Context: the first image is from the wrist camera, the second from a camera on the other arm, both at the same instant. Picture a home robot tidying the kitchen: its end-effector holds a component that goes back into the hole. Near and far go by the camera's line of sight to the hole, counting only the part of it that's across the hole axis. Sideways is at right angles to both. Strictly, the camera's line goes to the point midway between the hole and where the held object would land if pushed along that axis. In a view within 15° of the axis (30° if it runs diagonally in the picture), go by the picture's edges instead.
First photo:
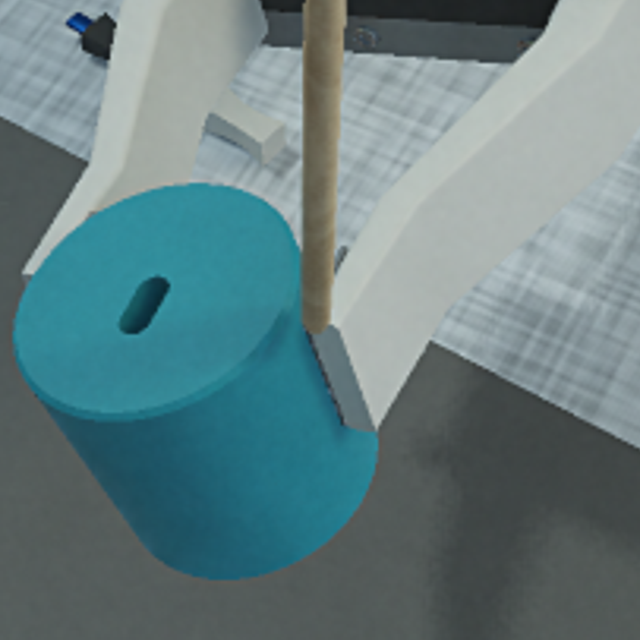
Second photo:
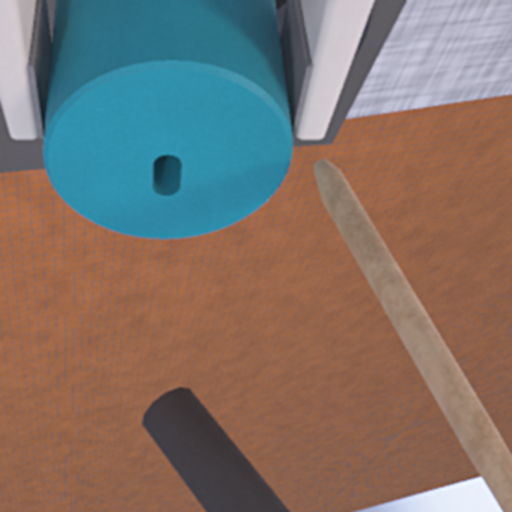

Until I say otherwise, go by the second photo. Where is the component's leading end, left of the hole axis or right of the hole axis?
right

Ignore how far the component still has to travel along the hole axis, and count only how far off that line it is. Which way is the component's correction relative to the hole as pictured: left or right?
Left

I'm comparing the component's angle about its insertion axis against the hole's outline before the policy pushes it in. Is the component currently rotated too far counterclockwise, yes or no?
Yes.

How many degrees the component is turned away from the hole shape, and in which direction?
19° counterclockwise

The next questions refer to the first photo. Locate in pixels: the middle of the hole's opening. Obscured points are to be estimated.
[144, 305]

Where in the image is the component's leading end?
[316, 316]

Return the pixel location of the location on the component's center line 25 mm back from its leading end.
[319, 201]

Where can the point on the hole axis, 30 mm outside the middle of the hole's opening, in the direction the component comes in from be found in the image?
[57, 155]

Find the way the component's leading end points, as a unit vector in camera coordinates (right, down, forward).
[-0.01, 0.52, 0.86]

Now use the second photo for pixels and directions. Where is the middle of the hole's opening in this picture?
[166, 175]

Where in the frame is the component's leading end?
[321, 169]

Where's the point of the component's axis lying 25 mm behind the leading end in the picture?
[388, 283]

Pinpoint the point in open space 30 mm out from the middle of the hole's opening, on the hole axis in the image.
[170, 321]

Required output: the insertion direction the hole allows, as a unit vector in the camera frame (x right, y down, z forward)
[0.00, -0.89, 0.46]

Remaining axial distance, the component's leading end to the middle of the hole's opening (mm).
0.7 mm

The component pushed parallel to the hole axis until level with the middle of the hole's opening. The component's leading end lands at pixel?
[320, 166]

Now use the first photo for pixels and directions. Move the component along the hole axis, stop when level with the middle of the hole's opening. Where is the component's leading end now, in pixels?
[318, 319]
